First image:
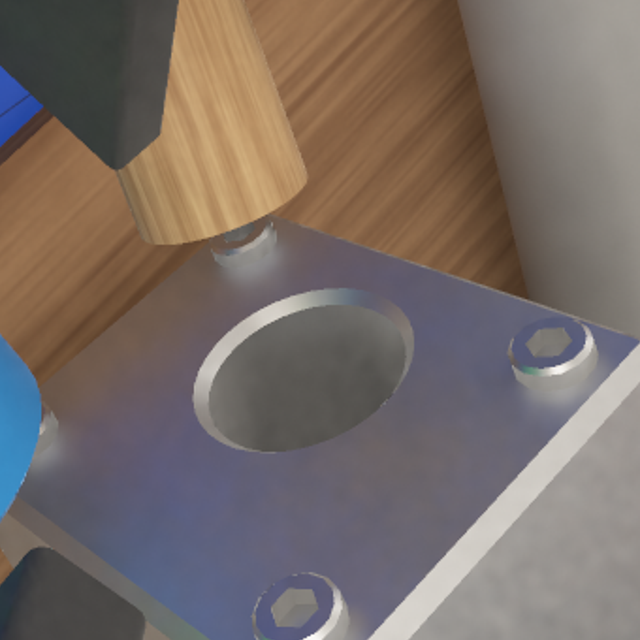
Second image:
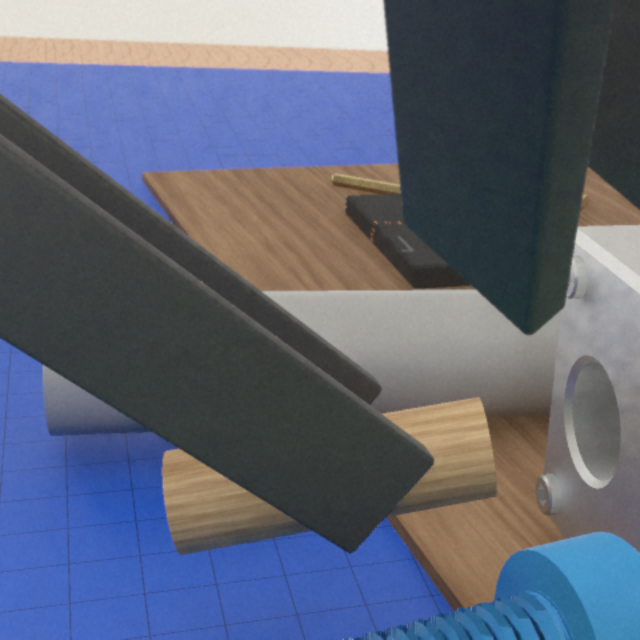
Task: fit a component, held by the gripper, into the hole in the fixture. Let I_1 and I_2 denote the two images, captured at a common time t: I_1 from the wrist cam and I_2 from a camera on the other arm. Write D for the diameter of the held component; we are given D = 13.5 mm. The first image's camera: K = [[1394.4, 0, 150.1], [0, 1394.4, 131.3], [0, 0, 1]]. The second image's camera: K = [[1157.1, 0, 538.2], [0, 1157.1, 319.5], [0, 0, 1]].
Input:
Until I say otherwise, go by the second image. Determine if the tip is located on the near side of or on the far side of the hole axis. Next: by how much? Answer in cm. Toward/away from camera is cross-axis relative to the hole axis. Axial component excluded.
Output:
Far side, 0.3 cm

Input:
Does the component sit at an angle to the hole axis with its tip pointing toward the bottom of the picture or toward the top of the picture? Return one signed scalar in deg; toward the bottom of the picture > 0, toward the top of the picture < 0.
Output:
-4

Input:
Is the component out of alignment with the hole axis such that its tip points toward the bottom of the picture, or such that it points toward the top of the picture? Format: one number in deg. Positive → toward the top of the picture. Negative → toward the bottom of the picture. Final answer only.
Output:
4

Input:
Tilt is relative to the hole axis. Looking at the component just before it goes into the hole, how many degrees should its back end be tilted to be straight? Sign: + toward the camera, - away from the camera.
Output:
+14°

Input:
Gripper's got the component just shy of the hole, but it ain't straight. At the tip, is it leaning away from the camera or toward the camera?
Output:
Toward

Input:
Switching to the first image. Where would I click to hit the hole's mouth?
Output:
[301, 365]

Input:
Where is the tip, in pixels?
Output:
[223, 203]

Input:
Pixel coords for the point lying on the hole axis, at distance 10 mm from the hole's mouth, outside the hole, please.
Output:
[257, 268]

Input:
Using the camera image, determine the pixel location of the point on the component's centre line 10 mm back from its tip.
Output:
[177, 83]

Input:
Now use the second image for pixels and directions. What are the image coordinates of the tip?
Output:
[487, 446]

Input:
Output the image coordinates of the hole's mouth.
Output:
[590, 421]

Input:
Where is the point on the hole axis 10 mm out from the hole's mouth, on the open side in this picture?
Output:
[523, 428]

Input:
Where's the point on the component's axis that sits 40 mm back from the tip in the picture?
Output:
[182, 501]

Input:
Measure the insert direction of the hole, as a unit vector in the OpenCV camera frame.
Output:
[0.92, -0.05, 0.38]

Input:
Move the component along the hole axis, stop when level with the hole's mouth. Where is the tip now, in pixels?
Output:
[584, 437]

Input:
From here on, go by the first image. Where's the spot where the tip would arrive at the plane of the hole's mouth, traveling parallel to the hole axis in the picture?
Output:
[287, 343]

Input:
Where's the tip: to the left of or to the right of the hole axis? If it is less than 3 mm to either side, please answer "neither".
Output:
neither

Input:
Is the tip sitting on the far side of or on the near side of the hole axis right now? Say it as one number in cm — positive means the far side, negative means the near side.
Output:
0.3

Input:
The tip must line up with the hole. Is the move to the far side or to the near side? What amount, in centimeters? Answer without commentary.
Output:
Near side, 0.3 cm
